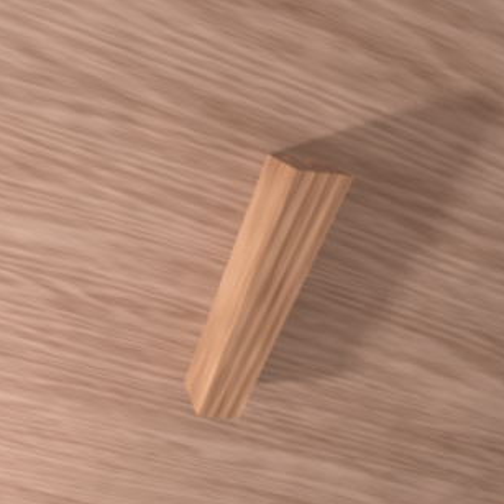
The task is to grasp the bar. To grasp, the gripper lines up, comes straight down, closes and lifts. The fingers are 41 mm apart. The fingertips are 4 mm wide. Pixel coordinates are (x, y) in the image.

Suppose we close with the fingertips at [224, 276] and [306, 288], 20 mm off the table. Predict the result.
It's held firmly, and lifts cleanly.
